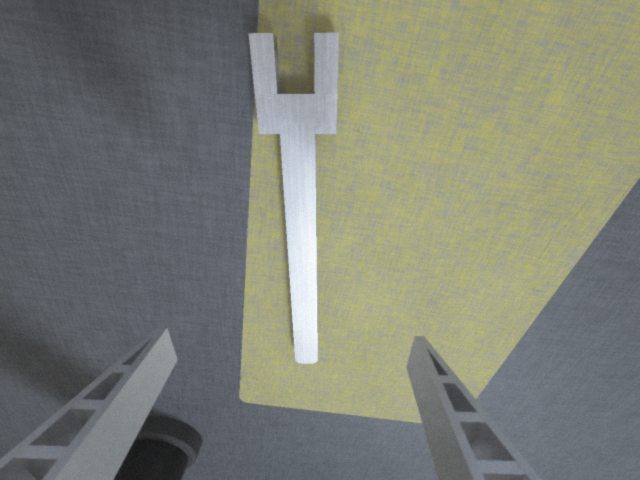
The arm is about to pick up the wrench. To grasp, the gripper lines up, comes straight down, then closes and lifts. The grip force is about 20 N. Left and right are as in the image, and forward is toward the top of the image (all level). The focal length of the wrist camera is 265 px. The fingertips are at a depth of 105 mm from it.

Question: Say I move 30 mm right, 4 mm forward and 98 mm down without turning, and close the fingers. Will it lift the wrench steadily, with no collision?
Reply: Yes.

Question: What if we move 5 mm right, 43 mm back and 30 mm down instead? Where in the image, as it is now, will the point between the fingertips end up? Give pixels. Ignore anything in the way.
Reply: (309, 356)

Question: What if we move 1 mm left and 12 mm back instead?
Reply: (290, 368)

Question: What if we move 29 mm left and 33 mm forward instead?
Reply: (199, 279)

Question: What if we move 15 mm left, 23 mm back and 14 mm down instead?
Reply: (266, 356)
